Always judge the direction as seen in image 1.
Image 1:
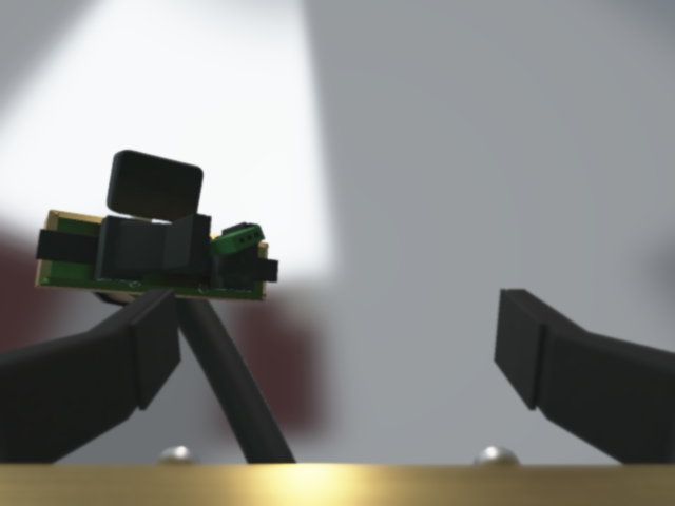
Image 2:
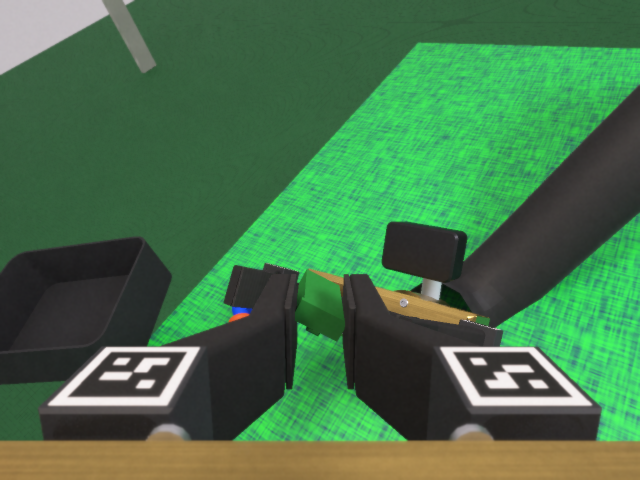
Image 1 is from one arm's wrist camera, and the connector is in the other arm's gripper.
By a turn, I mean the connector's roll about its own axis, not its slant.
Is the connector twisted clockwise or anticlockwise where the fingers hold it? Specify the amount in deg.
28 degrees anticlockwise

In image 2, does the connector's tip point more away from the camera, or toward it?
away
